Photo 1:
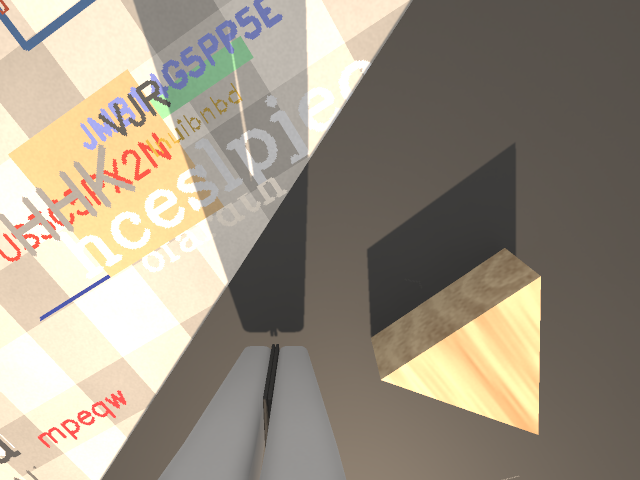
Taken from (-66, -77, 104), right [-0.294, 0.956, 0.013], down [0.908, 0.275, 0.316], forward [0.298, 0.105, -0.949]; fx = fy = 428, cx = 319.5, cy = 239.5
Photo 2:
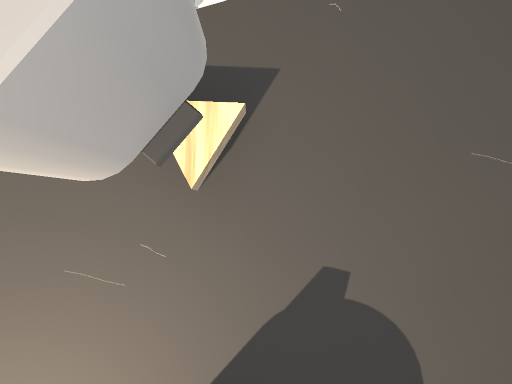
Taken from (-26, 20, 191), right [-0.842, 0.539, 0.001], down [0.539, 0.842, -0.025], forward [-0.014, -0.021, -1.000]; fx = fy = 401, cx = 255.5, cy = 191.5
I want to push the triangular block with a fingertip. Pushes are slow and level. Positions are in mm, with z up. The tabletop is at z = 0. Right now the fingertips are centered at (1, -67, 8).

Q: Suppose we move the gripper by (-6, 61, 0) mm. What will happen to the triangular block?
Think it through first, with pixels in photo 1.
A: The push goes from (276, 365) to (497, 402).
In photo 1, it goes mostly right.
The center of mass is at (472, 345).
The push's line passes below the center of mass.
Pushing right, below the center of mass, turns it counterclockwise.
Answer: It slides, and turns counterclockwise by about 5° (seen from above).
